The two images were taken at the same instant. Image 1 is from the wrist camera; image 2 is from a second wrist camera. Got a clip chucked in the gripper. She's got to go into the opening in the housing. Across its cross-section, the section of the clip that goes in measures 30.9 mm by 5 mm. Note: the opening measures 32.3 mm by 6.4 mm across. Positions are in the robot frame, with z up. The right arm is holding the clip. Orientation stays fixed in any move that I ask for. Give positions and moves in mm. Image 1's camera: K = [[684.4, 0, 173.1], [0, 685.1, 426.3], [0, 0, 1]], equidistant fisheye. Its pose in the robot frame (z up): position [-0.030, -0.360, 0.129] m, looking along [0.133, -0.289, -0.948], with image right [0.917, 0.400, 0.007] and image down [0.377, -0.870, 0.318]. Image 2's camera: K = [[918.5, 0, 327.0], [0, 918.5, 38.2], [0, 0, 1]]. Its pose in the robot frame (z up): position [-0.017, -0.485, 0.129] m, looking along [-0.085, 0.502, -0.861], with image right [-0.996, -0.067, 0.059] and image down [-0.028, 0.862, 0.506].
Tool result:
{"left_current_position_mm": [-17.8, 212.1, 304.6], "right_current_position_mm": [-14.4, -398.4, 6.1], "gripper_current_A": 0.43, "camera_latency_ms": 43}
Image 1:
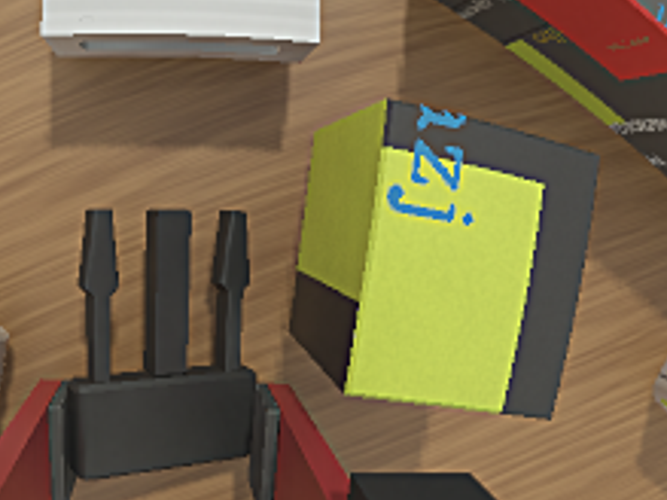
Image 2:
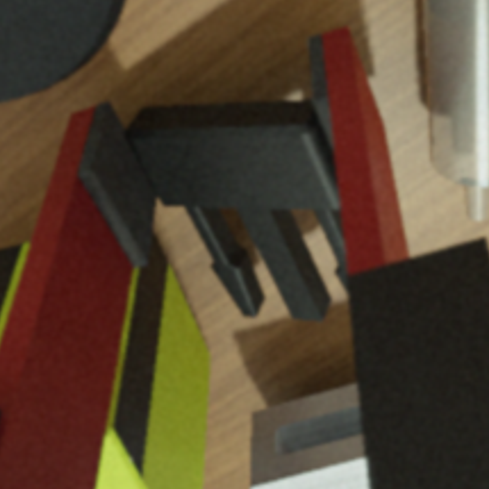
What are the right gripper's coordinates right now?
[-14.4, -398.4, 6.1]
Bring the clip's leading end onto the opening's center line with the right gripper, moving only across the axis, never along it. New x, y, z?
[-13.3, -397.9, 9.3]
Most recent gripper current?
0.43 A
